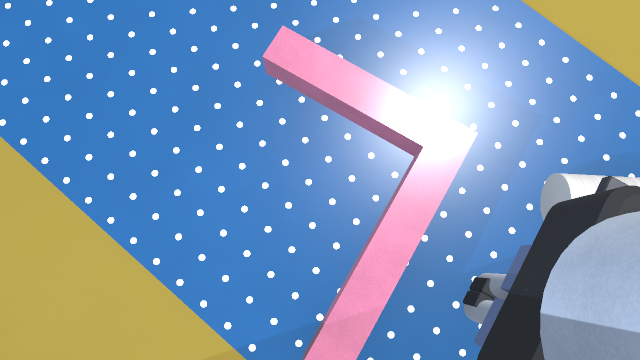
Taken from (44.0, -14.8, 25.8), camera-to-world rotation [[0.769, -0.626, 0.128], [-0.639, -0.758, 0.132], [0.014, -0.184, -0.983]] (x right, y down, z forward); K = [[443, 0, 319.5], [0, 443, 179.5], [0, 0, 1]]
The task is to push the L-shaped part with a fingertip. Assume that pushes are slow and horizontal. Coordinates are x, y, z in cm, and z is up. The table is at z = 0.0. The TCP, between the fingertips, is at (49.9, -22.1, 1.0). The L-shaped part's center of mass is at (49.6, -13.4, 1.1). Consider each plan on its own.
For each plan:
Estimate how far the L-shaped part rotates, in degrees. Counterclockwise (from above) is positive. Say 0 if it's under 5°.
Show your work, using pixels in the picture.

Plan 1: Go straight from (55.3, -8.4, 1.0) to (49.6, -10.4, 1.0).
Center of mass: (373, 180)
Path: (390, 58) to (340, 141)
Looking along the push, its line passes 2.8 cm right of the center of mass.
Pushing on the right turns it counterclockwise.
Answer: 17

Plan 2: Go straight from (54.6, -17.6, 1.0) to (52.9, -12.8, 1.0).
Center of mass: (373, 180)
Path: (488, 180) to (409, 136)
Looking along the push, its line passes 3.3 cm right of the center of mass.
Pushing on the right turns it counterclockwise.
Answer: 19

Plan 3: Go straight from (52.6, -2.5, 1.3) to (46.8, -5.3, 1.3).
Center of mass: (373, 180)
Path: (293, 11) to (246, 103)
Looking along the push, its line passes 8.5 cm right of the center of mass.
Pushing on the right turns it counterclockwise.
Answer: 29

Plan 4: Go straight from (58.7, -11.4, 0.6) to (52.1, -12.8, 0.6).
Center of mass: (373, 180)
Path: (464, 62) to (399, 147)
The line of the push goes through the center of mass.
That leaves almost no lever to turn it.
Answer: 0

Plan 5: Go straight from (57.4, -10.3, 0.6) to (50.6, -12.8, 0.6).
Center of mass: (373, 180)
Path: (436, 63) to (378, 162)
Looking along the push, its line passes 0.2 cm right of the center of mass.
That leaves almost no lever to turn it.
Answer: 0

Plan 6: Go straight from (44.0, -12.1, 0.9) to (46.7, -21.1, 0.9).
Center of mass: (373, 180)
Path: (283, 225) to (426, 322)
Looking along the push, its line passes 4.9 cm right of the center of mass.
Pushing on the right turns it counterclockwise.
Answer: 31

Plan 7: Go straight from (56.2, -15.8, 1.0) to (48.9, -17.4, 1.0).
Center of mass: (373, 180)
Path: (487, 140) to (412, 242)
Looking along the push, its line passes 3.8 cm left of the center of mass.
The fingertip meets that side 82° from head-on, so it slides along it, and the force ends up near the center of mass.
Answer: 0

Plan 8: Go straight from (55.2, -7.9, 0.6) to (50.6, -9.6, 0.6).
Center of mass: (373, 180)
Path: (383, 55) to (343, 122)
Looking along the push, its line passes 3.2 cm right of the center of mass.
Pushing on the right turns it counterclockwise.
Answer: 14
